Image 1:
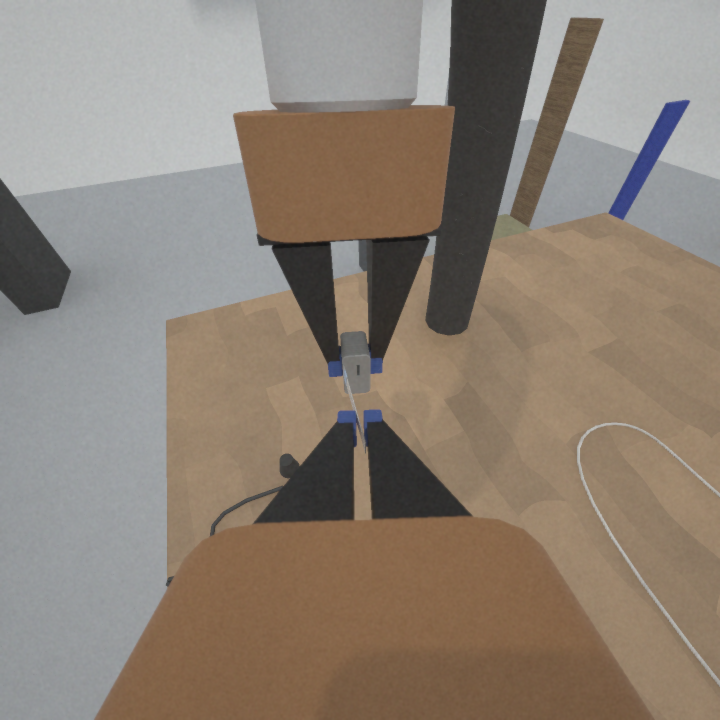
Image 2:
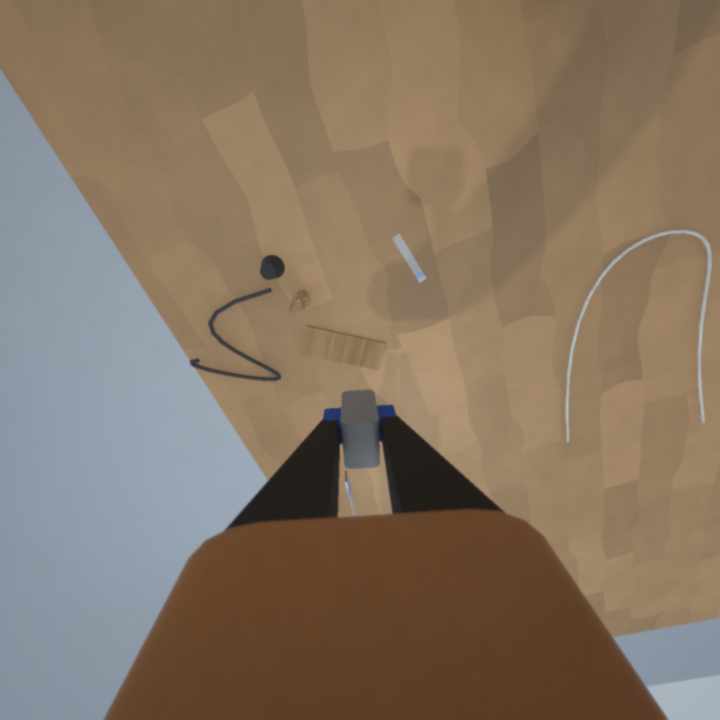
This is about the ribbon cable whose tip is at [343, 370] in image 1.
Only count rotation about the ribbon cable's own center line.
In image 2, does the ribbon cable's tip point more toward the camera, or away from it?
Toward
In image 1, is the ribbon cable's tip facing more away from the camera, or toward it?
Away
